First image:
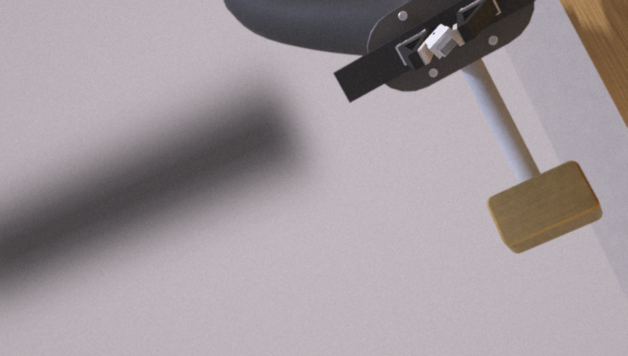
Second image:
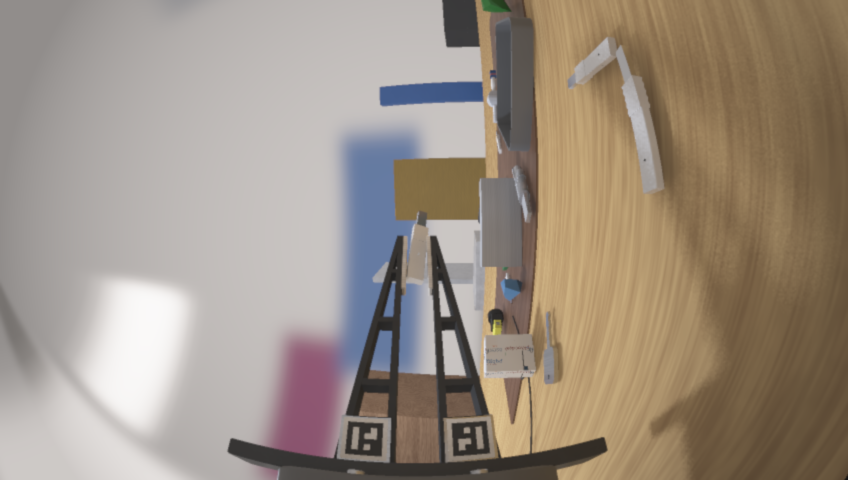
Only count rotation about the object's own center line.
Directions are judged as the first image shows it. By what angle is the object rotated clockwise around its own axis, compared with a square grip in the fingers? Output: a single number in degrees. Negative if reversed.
-18.3

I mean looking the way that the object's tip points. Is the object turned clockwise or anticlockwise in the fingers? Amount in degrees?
Clockwise, 18.3°
